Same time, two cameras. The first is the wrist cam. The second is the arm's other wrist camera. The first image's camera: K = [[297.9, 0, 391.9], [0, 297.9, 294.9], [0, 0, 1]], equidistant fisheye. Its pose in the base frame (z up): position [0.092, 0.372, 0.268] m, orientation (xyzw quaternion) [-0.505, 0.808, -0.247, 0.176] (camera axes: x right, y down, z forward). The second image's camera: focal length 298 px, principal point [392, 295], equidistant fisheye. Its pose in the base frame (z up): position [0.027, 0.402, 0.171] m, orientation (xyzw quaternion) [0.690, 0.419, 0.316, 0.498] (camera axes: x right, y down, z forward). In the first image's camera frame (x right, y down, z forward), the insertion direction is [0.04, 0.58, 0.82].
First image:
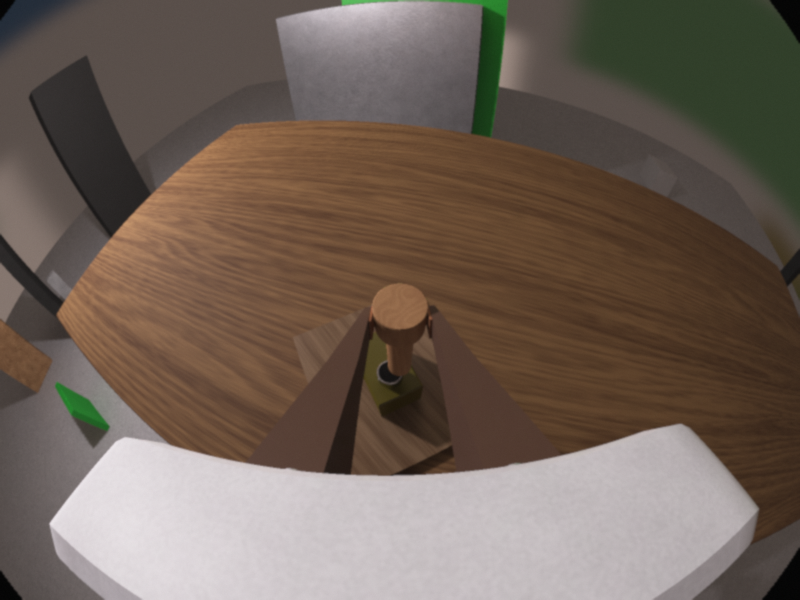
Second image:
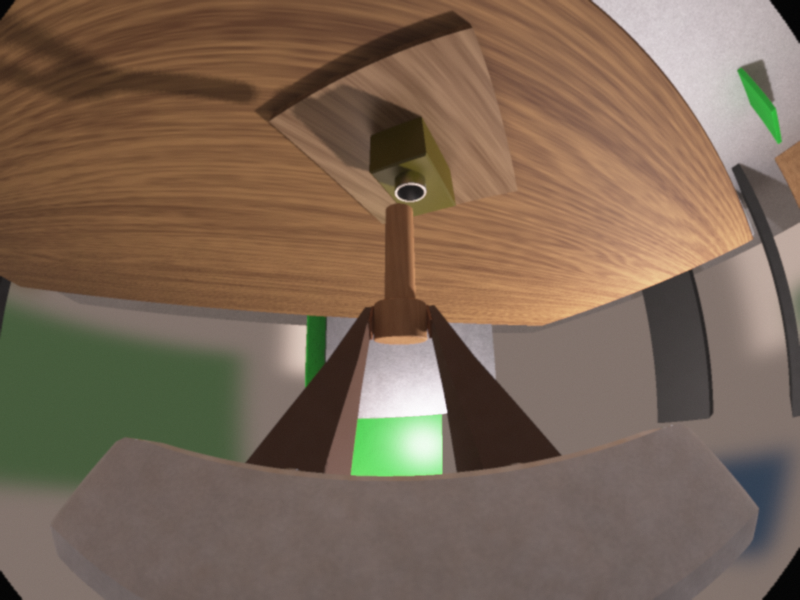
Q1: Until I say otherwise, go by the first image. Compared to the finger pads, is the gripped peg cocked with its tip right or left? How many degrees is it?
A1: left, 1.1 degrees
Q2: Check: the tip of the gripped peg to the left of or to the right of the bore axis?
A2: right
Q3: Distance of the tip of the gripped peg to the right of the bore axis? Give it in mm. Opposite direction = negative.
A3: +7.6
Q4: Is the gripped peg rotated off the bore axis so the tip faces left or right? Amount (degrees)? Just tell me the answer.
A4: left, 1.1 degrees
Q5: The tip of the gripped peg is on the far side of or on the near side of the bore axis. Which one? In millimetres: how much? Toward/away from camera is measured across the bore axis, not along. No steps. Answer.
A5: near side, 0.7 mm
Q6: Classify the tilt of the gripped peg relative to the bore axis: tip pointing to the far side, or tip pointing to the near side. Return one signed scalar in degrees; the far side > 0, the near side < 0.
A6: +0.1
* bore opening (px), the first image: [389, 371]
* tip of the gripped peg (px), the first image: [399, 365]
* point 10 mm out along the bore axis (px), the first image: [389, 367]
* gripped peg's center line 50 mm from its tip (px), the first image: [400, 332]
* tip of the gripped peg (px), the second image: [399, 211]
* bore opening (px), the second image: [410, 192]
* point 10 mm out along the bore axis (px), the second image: [411, 205]
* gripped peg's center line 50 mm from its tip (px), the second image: [399, 289]
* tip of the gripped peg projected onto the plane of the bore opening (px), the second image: [398, 193]
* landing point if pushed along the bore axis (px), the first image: [399, 371]
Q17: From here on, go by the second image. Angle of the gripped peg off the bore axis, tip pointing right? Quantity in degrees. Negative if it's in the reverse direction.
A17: +1.1
